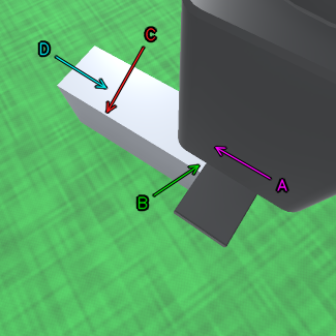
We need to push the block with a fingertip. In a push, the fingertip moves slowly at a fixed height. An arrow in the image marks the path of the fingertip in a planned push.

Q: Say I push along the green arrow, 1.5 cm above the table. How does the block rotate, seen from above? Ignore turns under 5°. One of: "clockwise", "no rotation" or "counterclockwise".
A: counterclockwise
